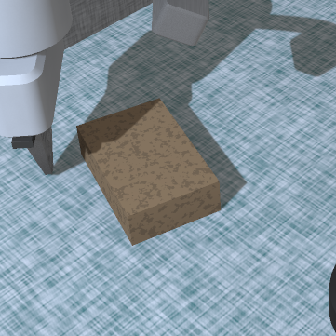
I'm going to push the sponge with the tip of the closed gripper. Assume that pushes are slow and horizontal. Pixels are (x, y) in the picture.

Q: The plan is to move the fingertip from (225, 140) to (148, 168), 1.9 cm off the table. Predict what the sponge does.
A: It slides, and turns clockwise by about 25° (seen from above).
